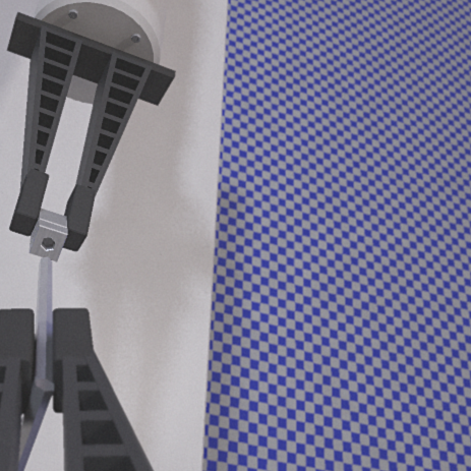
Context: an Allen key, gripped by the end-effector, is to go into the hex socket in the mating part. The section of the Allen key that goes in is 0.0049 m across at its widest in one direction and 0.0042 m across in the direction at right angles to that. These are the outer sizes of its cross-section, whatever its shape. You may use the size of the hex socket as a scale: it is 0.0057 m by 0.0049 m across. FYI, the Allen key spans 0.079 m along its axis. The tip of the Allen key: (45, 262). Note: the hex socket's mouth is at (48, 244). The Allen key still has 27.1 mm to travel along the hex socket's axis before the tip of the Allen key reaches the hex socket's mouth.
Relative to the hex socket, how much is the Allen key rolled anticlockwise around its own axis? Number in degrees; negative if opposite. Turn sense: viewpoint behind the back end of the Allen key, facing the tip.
+1
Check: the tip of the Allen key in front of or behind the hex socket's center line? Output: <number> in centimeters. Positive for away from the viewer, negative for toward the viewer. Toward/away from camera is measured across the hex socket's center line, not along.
-0.3
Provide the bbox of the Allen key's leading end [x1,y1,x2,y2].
[39, 256, 52, 268]
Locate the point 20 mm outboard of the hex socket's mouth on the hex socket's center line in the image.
(47, 263)
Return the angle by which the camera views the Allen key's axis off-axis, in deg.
23
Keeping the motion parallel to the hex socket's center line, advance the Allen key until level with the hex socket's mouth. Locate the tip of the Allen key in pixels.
(46, 235)
